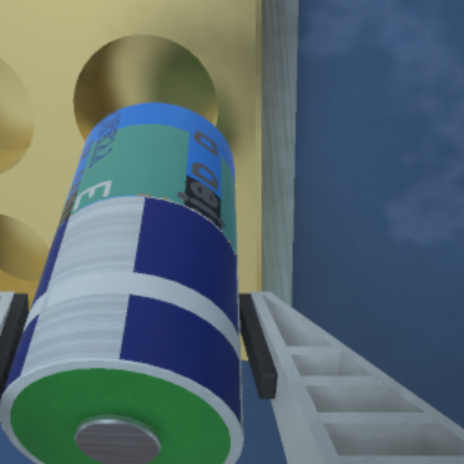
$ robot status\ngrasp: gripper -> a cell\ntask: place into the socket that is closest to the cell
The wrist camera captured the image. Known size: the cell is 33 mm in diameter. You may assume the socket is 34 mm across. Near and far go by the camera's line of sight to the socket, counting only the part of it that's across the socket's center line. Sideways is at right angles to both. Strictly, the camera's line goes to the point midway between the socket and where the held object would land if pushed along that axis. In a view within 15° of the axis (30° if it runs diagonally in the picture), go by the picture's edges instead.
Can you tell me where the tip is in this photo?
(157, 168)
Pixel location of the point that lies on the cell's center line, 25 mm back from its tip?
(145, 249)
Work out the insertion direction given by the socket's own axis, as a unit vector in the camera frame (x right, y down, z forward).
[0.20, -0.38, 0.90]
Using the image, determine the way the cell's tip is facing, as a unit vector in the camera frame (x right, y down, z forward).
[0.12, -0.60, 0.79]
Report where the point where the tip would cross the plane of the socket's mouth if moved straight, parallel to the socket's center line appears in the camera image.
(165, 148)
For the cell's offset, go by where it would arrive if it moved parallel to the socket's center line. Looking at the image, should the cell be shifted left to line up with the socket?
Yes
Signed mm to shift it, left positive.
8.9 mm
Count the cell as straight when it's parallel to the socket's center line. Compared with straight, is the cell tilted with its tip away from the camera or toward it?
It's tilted with its tip toward the camera.
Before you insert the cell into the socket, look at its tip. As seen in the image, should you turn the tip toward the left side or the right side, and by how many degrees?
The right side, 10 degrees
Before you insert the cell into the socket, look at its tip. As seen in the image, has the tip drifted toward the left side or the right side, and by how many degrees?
The left side, 10 degrees
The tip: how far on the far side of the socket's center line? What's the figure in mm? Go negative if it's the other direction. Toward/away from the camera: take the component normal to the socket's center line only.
6.1
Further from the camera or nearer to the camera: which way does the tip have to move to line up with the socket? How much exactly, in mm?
nearer, 6.1 mm
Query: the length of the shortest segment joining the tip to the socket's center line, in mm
10.8 mm
